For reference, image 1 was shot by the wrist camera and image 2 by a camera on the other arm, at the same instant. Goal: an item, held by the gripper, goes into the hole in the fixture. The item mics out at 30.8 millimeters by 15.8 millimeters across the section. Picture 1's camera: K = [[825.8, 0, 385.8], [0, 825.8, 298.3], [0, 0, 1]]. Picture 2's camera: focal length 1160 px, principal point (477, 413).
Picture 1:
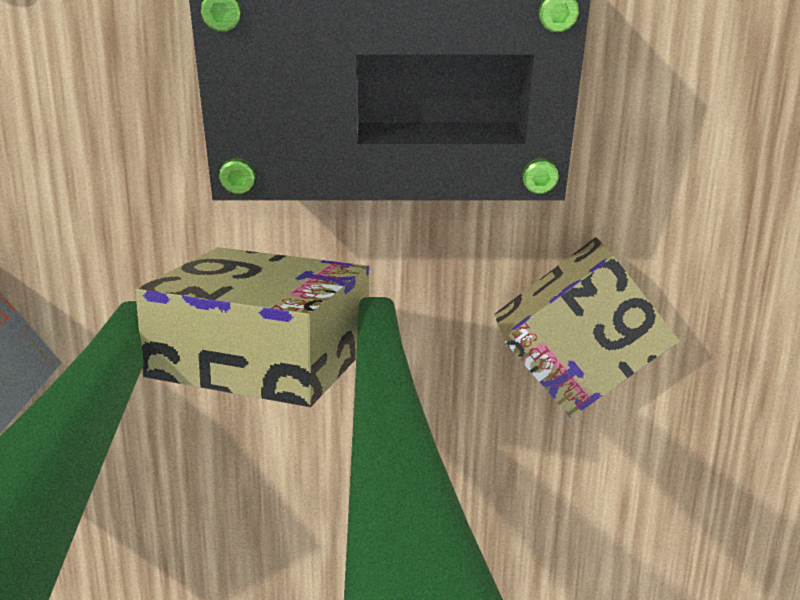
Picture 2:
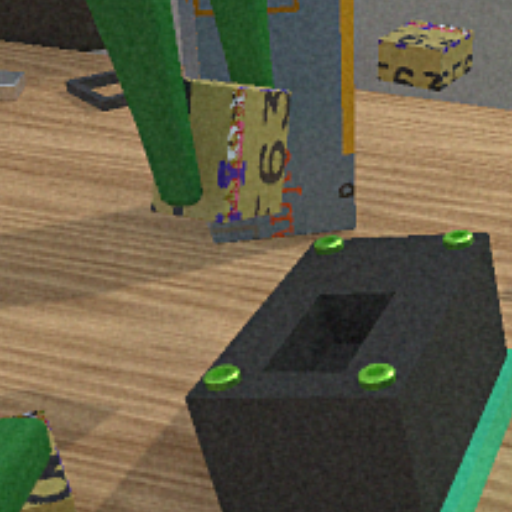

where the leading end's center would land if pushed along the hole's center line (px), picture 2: (236, 272)
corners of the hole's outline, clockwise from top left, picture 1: (355, 54), (534, 54), (525, 143), (357, 143)
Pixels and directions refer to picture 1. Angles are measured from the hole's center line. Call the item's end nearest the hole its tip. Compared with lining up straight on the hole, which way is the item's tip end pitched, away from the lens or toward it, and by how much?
Away from the lens, 12°
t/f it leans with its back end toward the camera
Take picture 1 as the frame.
true
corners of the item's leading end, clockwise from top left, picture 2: (150, 211), (216, 202), (280, 213), (222, 224)
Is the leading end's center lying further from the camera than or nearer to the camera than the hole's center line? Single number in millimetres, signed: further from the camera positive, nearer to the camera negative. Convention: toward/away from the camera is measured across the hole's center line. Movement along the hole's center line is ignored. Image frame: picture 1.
34.1
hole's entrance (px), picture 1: (443, 100)
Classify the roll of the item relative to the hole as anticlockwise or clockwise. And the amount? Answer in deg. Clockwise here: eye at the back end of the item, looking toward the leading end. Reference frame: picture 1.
anticlockwise, 1°
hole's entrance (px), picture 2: (331, 330)
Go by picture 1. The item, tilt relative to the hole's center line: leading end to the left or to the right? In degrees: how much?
right, 20°
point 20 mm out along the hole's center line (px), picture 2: (308, 236)
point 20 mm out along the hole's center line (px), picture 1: (451, 140)
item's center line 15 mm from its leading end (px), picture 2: (224, 142)
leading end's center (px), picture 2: (219, 212)
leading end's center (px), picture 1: (292, 295)
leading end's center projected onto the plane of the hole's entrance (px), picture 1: (298, 259)
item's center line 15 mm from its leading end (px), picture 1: (255, 322)
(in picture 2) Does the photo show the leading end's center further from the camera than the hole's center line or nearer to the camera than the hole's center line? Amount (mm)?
further, 40.5 mm
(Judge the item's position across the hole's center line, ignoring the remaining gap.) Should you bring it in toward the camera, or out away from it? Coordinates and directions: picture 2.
In toward the camera
